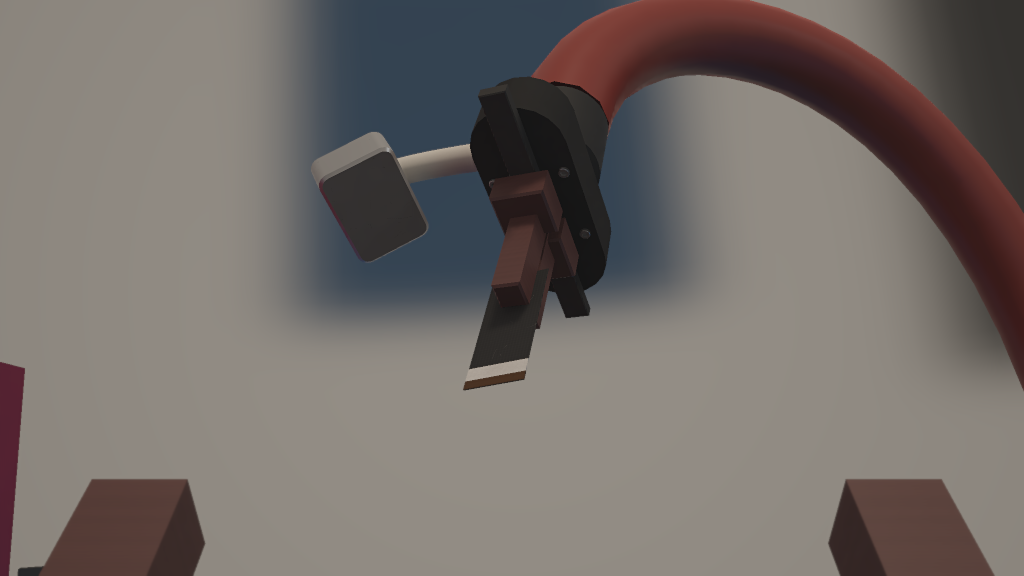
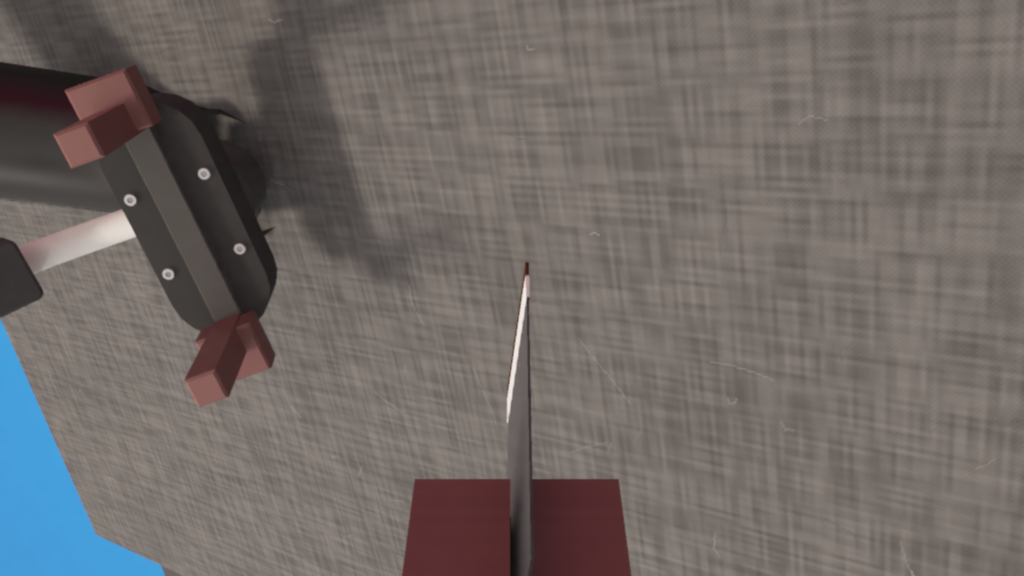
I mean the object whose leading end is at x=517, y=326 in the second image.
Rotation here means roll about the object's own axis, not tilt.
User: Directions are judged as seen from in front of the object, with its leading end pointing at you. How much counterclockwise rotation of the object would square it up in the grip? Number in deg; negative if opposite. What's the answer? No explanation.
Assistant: -6.7
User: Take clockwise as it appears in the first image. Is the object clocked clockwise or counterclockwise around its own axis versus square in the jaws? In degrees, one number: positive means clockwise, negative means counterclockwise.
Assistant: -6.7
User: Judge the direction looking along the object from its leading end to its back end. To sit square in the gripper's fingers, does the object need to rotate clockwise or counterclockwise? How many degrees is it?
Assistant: 6.7° clockwise
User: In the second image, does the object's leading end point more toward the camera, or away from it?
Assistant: away
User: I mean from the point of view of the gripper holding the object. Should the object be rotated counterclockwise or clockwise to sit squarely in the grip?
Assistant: counterclockwise
